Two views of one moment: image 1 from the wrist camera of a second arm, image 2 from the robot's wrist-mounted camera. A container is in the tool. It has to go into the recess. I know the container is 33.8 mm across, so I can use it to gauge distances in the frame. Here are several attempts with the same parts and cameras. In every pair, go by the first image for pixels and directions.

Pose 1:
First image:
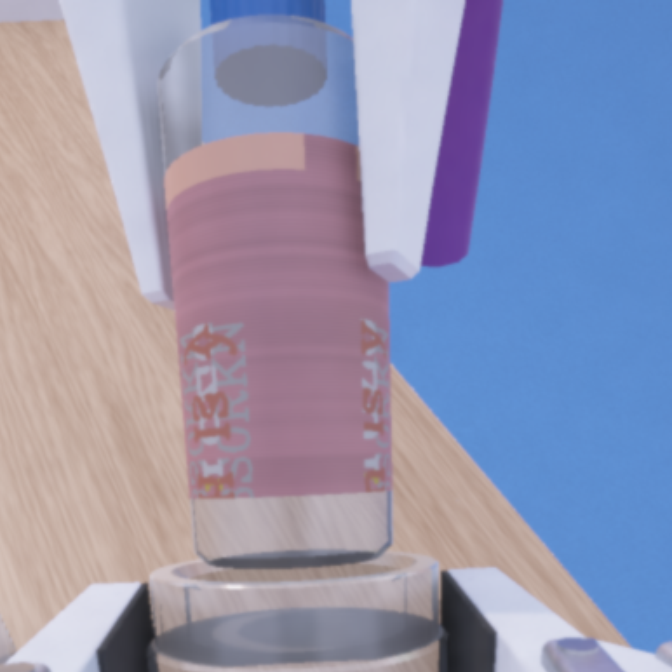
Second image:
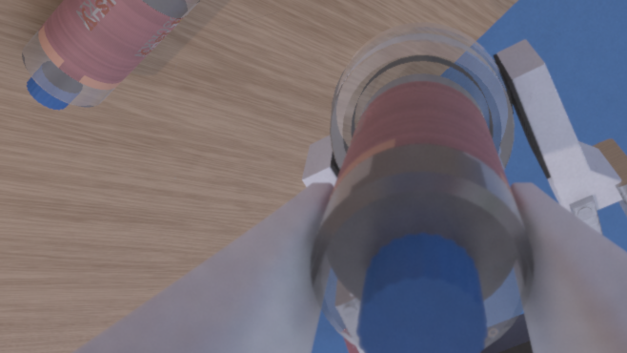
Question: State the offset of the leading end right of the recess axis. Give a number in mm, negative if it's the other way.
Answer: 0.0
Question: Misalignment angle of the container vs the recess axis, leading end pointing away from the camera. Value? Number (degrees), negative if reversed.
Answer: 0.0
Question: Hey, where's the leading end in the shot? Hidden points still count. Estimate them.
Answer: [294, 558]
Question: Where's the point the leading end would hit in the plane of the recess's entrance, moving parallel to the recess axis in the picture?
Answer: [294, 564]

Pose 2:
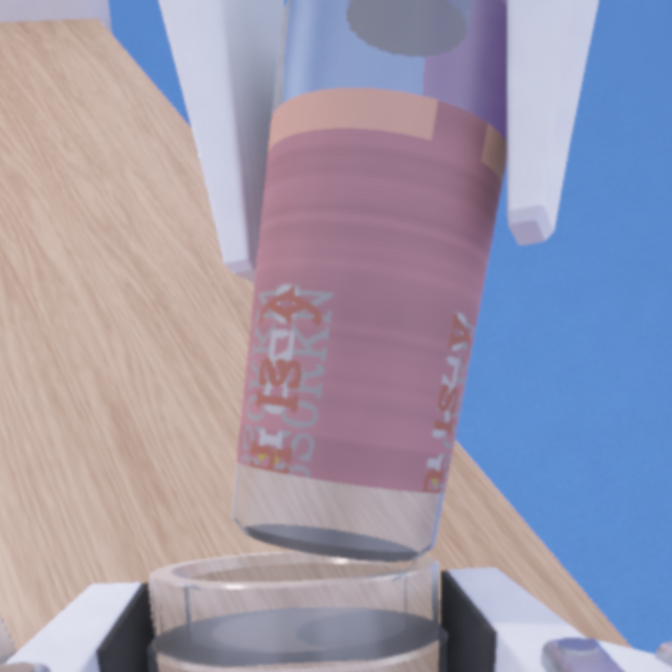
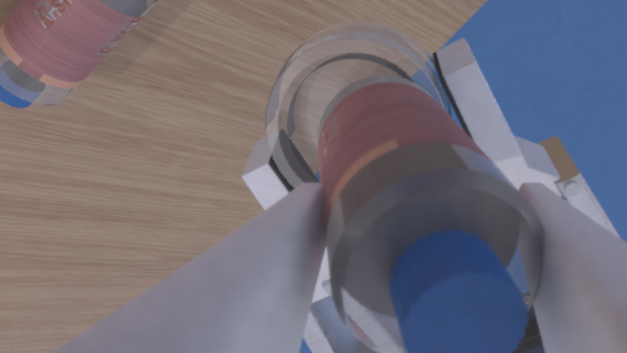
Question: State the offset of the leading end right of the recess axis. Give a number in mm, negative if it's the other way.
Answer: 6.3
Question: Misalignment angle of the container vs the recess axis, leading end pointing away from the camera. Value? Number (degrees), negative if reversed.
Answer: 4.3
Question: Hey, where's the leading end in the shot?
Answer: [331, 541]
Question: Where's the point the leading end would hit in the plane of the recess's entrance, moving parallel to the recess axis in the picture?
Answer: [332, 565]
